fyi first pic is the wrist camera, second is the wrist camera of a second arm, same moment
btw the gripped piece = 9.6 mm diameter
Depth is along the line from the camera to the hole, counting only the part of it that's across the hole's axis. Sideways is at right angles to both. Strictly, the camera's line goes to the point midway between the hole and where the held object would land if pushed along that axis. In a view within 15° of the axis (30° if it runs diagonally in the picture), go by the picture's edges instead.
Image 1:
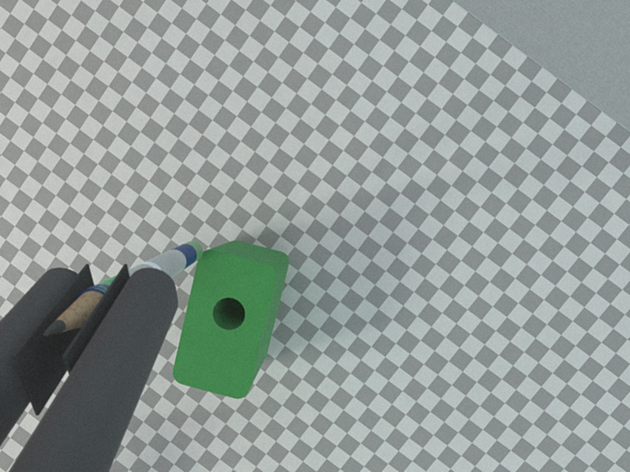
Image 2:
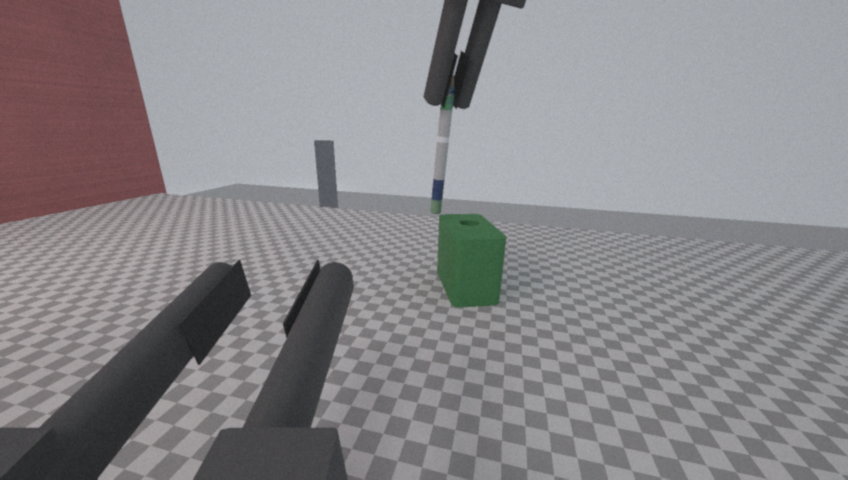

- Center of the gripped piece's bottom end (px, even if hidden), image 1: (192, 251)
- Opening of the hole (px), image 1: (228, 313)
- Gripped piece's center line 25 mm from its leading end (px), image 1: (176, 260)
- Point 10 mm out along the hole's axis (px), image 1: (223, 319)
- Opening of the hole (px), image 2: (469, 222)
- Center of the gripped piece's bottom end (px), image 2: (435, 212)
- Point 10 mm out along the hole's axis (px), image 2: (469, 210)
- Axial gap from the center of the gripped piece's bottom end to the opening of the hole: 0.0021 m
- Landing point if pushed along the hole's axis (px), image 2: (435, 215)
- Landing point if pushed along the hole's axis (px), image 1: (194, 250)
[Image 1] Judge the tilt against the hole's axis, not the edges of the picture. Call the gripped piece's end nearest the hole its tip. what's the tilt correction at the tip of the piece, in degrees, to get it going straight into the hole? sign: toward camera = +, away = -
+1.7°
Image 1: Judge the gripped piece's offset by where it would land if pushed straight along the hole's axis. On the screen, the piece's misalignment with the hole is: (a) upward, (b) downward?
(a) upward
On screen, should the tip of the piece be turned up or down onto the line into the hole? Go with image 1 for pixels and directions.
down
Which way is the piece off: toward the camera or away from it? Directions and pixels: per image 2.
Away from the camera, 18.7 mm.
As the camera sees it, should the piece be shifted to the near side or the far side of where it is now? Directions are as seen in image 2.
the near side
